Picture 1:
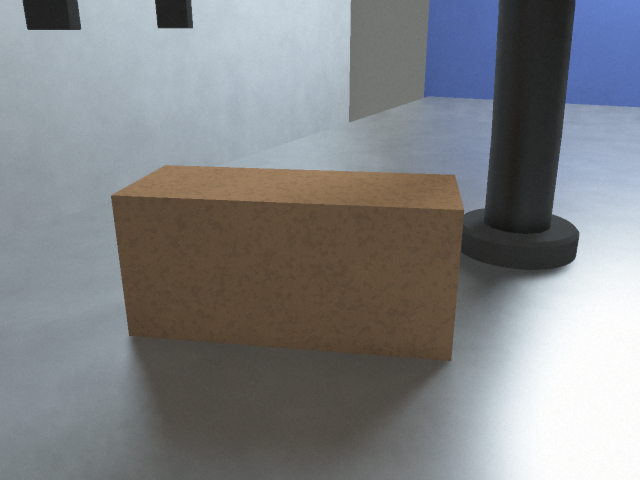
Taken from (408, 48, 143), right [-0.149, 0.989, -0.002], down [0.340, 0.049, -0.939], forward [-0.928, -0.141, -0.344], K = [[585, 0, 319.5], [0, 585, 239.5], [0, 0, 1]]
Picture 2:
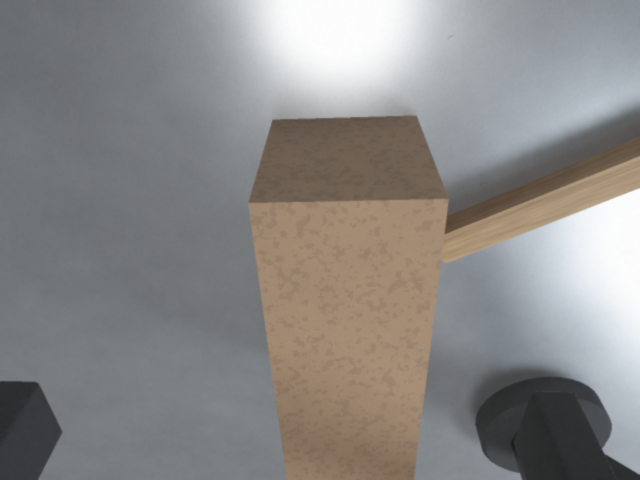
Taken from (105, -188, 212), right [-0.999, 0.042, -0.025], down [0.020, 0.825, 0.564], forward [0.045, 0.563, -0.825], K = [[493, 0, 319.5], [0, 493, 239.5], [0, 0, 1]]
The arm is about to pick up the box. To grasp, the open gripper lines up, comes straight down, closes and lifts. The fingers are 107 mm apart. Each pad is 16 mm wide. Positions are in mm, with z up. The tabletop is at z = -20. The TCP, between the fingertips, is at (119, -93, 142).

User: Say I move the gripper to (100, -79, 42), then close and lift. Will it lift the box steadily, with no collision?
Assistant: Yes
